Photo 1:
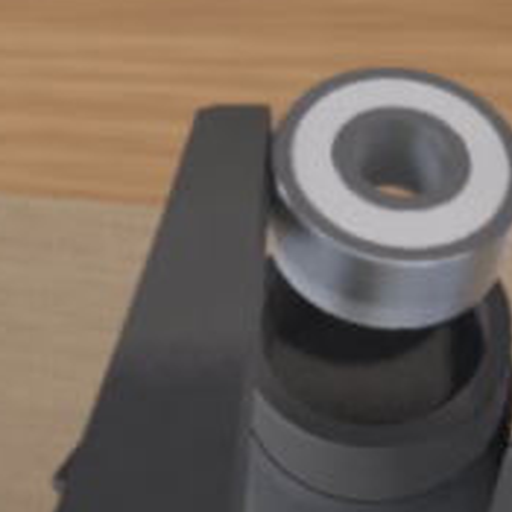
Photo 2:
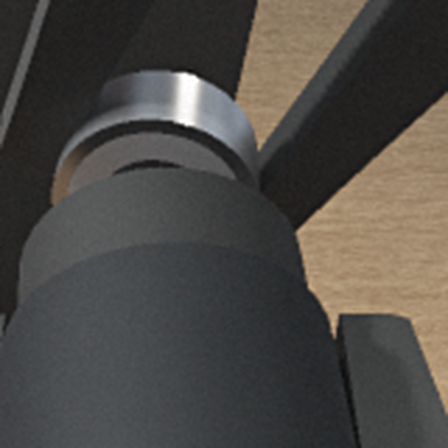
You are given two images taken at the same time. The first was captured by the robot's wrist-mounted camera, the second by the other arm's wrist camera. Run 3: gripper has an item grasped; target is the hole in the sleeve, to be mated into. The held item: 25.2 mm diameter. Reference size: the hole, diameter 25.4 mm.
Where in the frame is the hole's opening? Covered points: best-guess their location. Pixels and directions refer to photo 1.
[374, 320]

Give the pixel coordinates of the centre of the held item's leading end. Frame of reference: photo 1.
[387, 223]

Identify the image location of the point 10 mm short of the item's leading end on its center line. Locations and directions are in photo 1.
[400, 161]

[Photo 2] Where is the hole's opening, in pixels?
[161, 273]

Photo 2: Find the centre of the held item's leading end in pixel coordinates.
[155, 206]

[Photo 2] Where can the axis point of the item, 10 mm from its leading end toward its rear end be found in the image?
[160, 158]

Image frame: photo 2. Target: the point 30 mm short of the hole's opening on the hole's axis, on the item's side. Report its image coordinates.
[149, 109]

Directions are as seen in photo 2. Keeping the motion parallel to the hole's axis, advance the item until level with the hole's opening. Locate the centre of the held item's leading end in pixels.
[161, 292]

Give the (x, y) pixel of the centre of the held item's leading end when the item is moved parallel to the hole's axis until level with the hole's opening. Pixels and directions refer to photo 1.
[387, 301]

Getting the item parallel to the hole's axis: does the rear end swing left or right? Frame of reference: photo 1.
Left

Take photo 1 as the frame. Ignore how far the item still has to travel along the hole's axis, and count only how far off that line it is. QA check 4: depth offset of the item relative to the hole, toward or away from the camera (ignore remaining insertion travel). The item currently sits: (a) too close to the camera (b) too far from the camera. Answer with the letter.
b

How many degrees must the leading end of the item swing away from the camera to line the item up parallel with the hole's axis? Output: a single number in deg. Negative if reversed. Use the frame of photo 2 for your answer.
4
